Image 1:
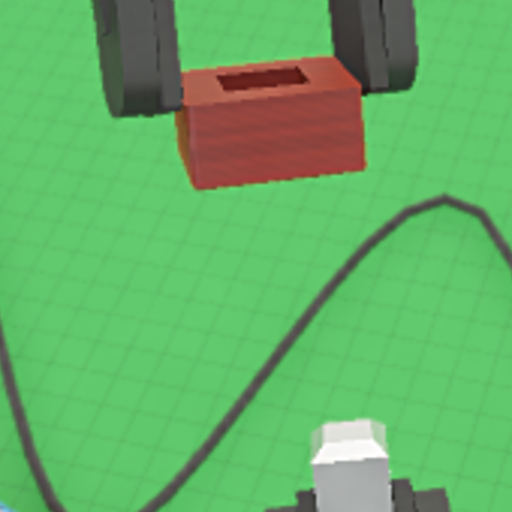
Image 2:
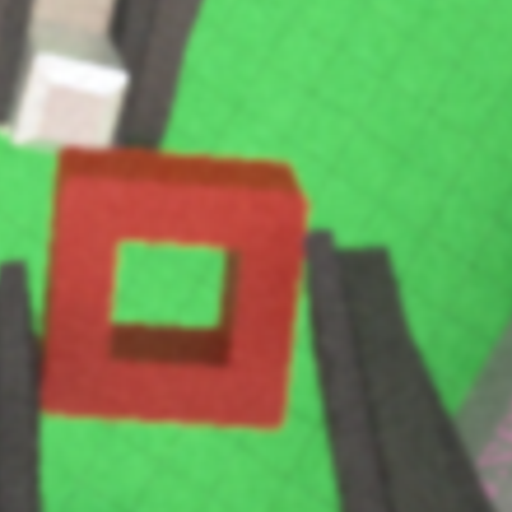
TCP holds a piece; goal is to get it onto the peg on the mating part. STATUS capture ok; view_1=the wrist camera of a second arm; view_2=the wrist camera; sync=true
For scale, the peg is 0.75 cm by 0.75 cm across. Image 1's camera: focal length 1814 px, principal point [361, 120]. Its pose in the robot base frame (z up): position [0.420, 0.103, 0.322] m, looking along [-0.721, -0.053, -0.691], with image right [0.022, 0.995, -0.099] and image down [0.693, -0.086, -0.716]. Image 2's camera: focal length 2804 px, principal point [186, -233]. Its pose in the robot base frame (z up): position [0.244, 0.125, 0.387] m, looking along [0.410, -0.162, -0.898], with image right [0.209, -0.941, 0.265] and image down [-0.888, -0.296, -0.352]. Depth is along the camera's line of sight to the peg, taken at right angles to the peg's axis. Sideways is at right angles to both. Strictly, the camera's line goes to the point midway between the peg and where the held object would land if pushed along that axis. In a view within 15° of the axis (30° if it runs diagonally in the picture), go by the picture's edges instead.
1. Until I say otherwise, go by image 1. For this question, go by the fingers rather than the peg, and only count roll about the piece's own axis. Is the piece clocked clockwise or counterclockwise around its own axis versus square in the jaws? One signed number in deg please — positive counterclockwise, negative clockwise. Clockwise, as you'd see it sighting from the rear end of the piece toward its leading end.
-11.1
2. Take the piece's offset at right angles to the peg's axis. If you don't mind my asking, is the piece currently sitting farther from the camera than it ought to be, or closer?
farther
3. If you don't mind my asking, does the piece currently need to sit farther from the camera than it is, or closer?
closer
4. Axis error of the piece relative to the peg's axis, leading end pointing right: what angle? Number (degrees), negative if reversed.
-1.7
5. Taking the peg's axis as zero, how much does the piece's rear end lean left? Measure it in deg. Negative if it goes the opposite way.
-1.7
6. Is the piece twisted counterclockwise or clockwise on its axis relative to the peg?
Counterclockwise
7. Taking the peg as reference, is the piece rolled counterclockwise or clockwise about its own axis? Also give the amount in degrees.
Counterclockwise, 9.3°
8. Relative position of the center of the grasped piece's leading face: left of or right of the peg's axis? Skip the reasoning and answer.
Left
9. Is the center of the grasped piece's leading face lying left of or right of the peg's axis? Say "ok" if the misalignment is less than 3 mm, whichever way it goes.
Left
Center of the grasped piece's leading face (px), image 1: [269, 161]
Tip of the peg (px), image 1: [347, 431]
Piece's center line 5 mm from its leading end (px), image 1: [265, 111]
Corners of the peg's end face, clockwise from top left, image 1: [323, 424], [370, 419], [371, 438], [324, 443]
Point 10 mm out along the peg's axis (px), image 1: [337, 338]
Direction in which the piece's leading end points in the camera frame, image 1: [0.07, 0.97, 0.23]
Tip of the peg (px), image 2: [71, 114]
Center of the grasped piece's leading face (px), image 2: [164, 266]
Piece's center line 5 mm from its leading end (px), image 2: [170, 289]
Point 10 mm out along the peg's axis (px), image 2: [83, 147]
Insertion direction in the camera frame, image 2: [-0.13, -0.13, 0.98]
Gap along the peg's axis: 28.2 mm
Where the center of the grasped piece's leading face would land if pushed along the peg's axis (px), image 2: [120, 159]
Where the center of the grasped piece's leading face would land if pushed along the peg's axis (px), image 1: [300, 425]
